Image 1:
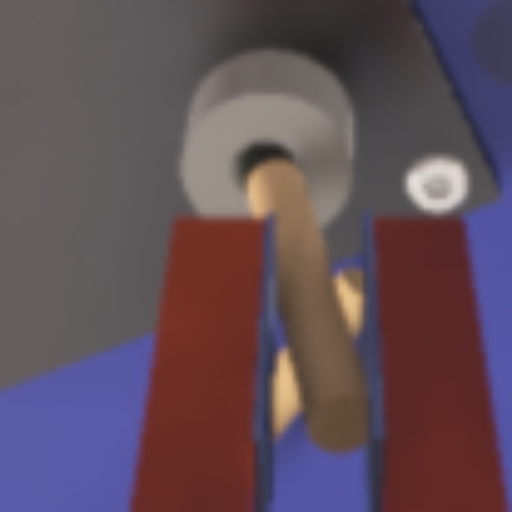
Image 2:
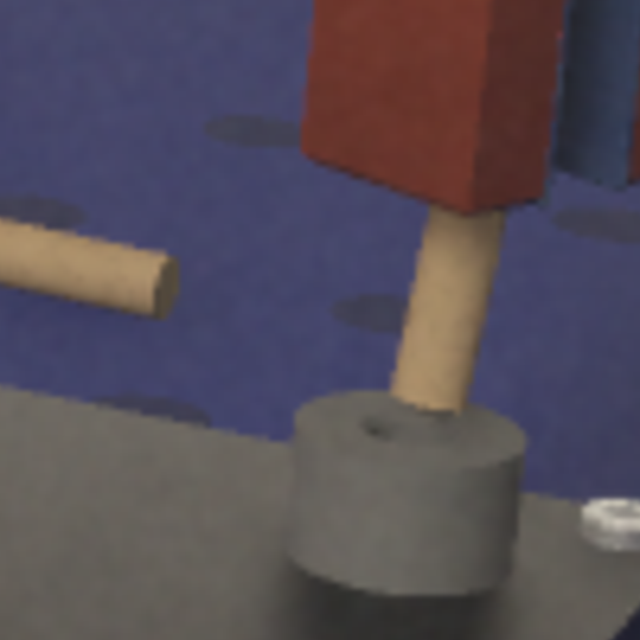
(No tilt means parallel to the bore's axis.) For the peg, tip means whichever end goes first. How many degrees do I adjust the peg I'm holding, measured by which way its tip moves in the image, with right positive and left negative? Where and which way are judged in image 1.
10°
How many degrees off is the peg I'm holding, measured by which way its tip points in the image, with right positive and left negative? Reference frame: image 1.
-10°
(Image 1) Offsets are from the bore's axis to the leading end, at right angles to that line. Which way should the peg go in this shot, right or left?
It should go left.
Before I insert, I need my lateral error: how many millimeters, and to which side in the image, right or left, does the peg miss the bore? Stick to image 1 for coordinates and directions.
1.1 mm, right
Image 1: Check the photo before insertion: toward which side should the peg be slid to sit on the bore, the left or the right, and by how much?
The left, 1.1 mm
